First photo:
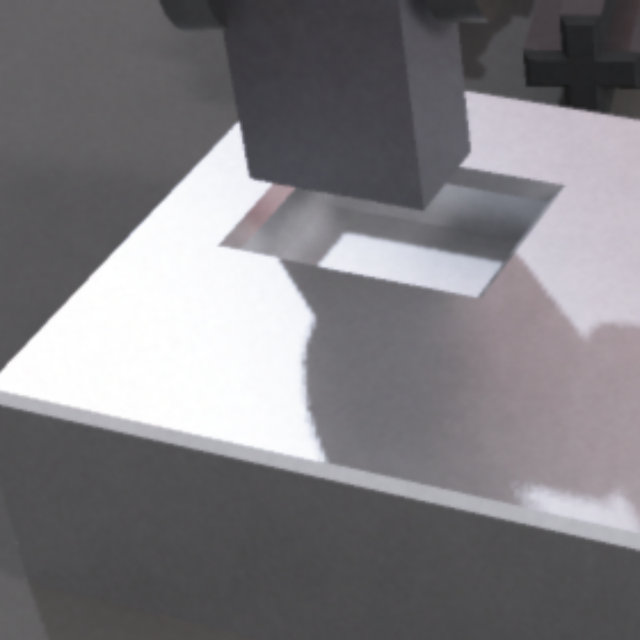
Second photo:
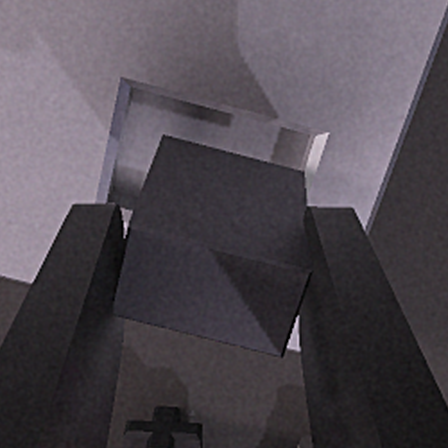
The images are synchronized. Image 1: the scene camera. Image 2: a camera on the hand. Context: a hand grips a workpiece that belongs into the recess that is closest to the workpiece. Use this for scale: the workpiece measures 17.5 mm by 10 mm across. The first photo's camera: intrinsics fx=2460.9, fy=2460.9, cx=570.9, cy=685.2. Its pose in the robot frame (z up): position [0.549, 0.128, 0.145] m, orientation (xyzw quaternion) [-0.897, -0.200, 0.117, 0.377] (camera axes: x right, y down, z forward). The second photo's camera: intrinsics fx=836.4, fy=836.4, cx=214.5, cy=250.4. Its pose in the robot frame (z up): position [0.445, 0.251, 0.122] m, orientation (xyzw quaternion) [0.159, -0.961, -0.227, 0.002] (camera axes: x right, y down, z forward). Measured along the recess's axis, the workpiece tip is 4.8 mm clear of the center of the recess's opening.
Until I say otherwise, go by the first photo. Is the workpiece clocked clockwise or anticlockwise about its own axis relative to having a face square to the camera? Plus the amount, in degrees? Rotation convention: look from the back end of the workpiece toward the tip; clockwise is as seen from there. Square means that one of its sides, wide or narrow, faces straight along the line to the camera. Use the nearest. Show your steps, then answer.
Across its tip, its midline runs from [275, 153] to [448, 184]
Square to the camera, that would run from [264, 180] to [457, 156]
So it's rolled about 31° clockwise
=> 31° clockwise

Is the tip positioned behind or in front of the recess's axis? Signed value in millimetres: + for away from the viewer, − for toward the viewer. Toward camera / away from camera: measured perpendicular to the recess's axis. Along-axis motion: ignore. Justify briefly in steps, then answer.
The first photo: tip at [360, 168], recess at [392, 215]
The second photo: tip at [223, 189], recess at [206, 174]
Let g be the gap along the axis, d the offset away from the first photo's camera, and s the offset to the right in the first photo
s ≈ -2.3 mm
In the first photo it looks 4.5 mm out along the axis: 0.84 g + 0.53 d = 4.5
In the second photo it looks 1.4 mm out along the axis: 0.36 g + 0.83 d + 0.43 s = 1.4
Solving: g = 4.9 mm, d = 0.8 mm
=> +0.8

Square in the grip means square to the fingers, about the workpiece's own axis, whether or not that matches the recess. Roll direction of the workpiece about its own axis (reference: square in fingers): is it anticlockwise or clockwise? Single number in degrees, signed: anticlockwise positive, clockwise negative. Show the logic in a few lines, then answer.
Across its tip, its midline runs from [275, 153] to [448, 184]
Square in the fingers, that would run from [267, 165] to [455, 171]
So it's rolled about 13° clockwise
=> -13
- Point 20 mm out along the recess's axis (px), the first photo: [367, 16]
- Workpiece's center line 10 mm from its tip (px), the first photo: [346, 69]
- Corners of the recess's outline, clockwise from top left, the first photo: [317, 149], [547, 190], [474, 287], [235, 240]
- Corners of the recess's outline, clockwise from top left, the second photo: [128, 89], [315, 139], [279, 253], [103, 207]
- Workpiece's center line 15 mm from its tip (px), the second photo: [215, 241]
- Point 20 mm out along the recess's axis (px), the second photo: [192, 241]
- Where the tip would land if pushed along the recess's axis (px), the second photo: [225, 175]
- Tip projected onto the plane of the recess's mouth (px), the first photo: [367, 214]
